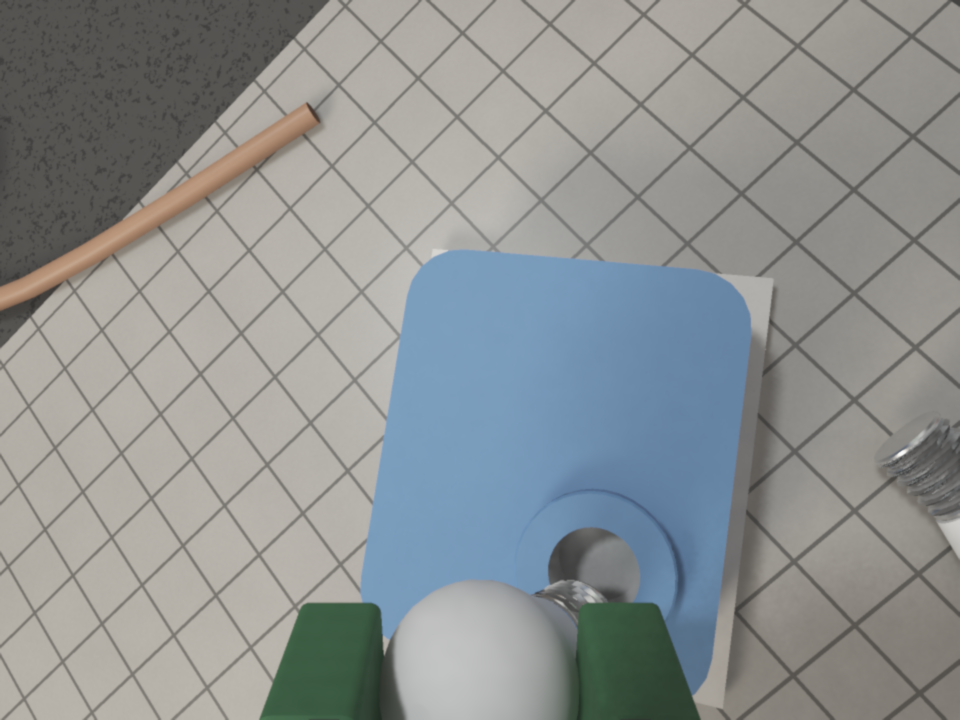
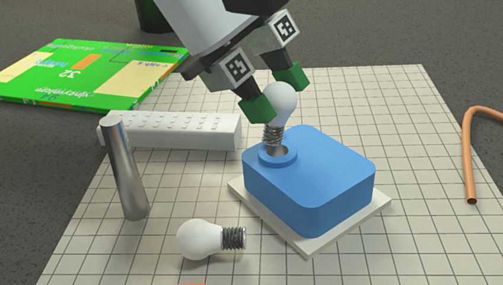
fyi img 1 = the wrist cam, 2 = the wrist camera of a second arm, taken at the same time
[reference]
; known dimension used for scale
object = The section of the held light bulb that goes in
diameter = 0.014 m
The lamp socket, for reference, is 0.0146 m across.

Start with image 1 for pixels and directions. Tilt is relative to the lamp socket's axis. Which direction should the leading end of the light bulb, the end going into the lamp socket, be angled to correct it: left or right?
left

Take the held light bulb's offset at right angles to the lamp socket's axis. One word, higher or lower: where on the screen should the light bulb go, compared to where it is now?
higher

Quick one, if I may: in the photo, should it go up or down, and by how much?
Up, 7.4 mm

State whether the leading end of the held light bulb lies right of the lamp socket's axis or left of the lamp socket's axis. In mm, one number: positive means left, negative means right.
2.4

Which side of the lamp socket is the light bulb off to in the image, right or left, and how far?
Left, 2.4 mm
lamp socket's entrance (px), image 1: x=593, y=573
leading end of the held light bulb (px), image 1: x=577, y=624
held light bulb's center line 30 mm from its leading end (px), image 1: x=475, y=686
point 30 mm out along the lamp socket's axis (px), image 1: x=571, y=625
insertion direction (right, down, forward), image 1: [0.25, 0.11, 0.96]
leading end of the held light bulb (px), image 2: x=271, y=142
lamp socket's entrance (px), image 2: x=277, y=150
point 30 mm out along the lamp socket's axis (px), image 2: x=275, y=110
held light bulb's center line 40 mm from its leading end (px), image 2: x=281, y=83
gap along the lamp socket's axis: 2.1 mm
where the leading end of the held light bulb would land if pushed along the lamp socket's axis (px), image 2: x=271, y=144
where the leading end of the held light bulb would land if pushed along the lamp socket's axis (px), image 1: x=579, y=620

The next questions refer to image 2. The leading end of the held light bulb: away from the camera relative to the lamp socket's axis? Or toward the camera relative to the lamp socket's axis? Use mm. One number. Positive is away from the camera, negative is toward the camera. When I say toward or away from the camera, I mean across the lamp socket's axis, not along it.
6.8

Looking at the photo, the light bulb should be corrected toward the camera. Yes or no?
Yes
